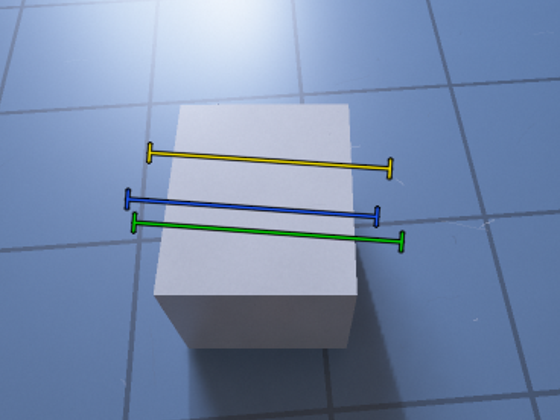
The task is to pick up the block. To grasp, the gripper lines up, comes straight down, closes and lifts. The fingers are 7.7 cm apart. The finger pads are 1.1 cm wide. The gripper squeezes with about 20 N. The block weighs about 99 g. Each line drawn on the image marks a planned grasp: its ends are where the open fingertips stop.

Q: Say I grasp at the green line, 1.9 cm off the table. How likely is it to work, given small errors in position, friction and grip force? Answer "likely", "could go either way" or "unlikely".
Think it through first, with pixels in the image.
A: Open fingertips: (134, 222) and (401, 241)
Way in: clear.
The fingers overlap it by 2.4 cm from their tips.
Width at the pads: 4.6 cm
Once gripped, the pads press on it about 5° from head-on.
Weight: about 99 g
Center of mass: (265, 230), 0.2 cm horizontally from the middle of where it's gripped
The pads can hold that.
Answer: likely
